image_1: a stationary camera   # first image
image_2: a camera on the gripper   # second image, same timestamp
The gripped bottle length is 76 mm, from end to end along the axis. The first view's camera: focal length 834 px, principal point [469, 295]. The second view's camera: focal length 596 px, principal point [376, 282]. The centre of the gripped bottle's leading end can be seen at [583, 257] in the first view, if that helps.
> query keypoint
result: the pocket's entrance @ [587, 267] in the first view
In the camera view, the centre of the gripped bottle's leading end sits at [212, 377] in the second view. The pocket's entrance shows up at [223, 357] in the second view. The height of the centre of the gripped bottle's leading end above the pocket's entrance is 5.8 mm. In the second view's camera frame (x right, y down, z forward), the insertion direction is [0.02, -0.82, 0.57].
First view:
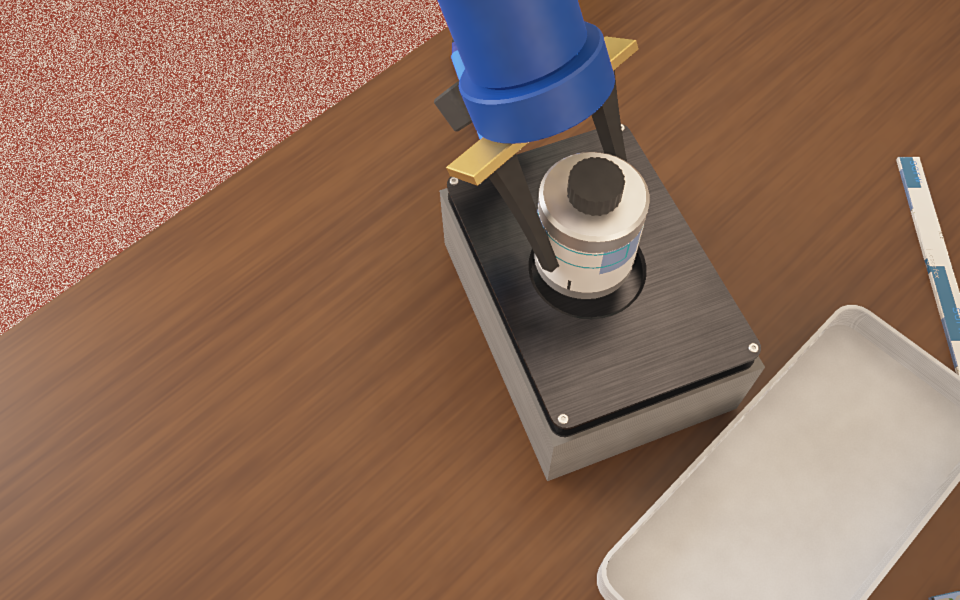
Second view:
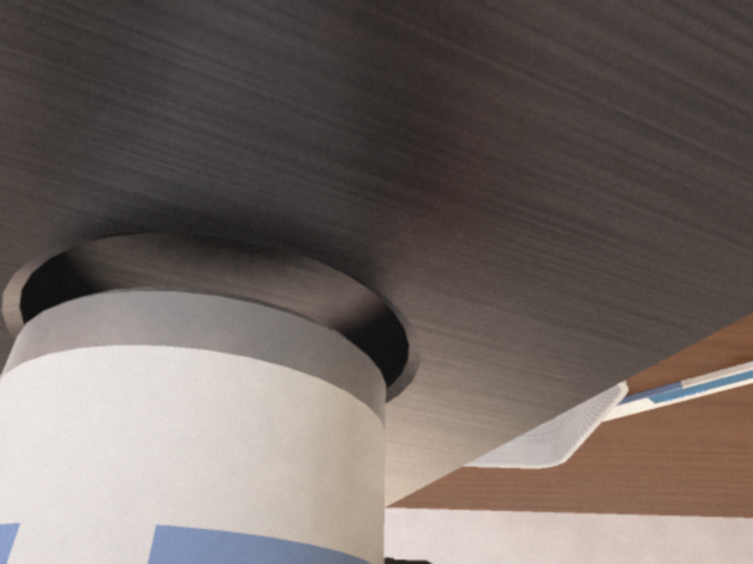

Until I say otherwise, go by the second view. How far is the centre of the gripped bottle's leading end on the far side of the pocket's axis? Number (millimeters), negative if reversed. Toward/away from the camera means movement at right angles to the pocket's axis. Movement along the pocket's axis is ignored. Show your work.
The second view: leading end at [212, 377], pocket at [223, 357]
The first view: leading end at [583, 257], pocket at [587, 267]
Let g be the gap along the axis, d the offset away from the second view's camera, and s the offset to the right in the second view
s ≈ -1.1 mm
In the second view it looks 3.6 mm out along the axis: 0.9 g + 0.44 d = 3.6
In the first view it looks 4.9 mm out along the axis: 0.52 g - 0.64 d + 0.56 s = 4.9
Solving: g = 5.9 mm, d = -3.8 mm
Final answer: -3.8
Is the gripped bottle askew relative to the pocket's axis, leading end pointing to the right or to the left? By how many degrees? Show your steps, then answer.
Leading end at [212, 377]
20 mm back along its center line: [188, 502]
If it were straight, that would be at [188, 502]
The difference has a component of 0.2 px to the left
At about 7.09 px/mm, that's 0.2 / 7.09 = 0.0 mm
Its rear end leans asin(0.0 / 20) = 0° that way
Final answer: 0°
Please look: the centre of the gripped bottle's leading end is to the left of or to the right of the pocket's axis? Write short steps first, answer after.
Leading end at [212, 377], pocket at [223, 357]
Gap along the axis ≈ 5.8 mm
Pushed straight in, it lands at [218, 346]
Its miss has a component of 6.3 px to the left
Scale that way ≈ 5.93 px/mm
Offset = 6.3 / 5.93 = 1.1 mm
Final answer: Left
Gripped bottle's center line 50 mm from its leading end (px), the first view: [591, 208]
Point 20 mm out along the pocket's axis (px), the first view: [590, 248]
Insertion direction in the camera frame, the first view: [0.03, 0.48, 0.87]
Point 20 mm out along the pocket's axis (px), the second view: [202, 470]
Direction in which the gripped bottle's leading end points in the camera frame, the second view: [0.02, -0.82, 0.57]
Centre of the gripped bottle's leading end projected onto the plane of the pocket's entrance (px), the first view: [582, 263]
